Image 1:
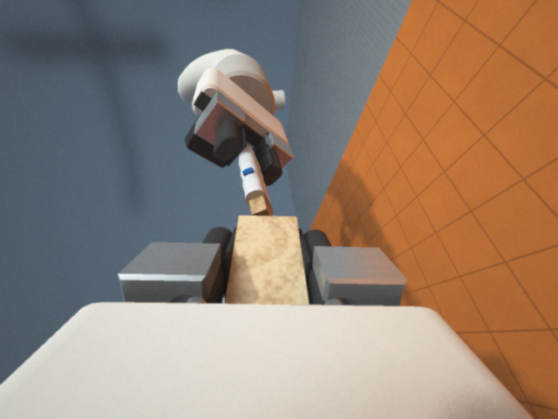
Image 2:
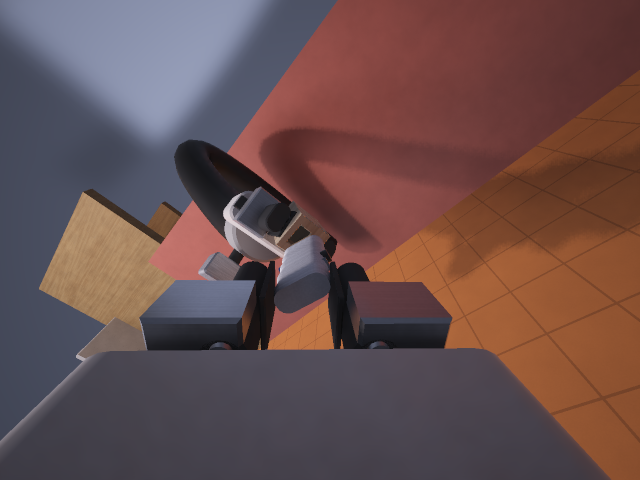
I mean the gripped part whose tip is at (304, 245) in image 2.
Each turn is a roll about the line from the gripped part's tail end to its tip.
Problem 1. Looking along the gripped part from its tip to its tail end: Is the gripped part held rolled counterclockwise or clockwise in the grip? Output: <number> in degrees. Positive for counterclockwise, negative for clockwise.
-31
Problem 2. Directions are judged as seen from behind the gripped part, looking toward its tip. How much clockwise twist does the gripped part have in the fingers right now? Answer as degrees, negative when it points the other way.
-31
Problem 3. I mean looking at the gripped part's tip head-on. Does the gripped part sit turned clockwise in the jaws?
Yes
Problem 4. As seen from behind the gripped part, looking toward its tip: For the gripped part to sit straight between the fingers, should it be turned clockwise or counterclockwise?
Clockwise
